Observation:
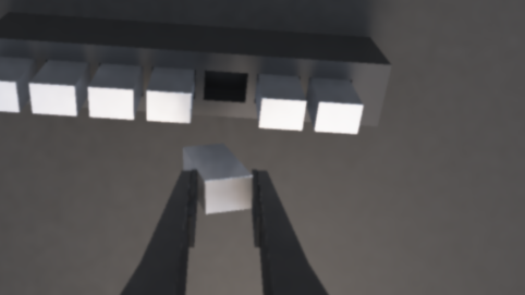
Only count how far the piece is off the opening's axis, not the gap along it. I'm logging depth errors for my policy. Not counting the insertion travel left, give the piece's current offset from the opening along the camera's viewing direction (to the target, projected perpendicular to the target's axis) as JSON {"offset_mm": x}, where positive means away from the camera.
{"offset_mm": 24}
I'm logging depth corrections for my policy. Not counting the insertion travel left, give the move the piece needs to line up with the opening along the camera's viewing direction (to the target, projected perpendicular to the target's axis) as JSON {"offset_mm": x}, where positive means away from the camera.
{"offset_mm": -24}
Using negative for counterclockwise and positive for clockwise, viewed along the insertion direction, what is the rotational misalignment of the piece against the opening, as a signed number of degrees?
-4.0°
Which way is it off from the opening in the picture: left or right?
Left
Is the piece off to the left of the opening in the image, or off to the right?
It's off to the left.
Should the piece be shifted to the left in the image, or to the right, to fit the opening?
It should be shifted to the right.
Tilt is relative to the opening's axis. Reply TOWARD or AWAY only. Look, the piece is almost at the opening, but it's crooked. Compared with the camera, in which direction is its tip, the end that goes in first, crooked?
AWAY
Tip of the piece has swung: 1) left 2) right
1
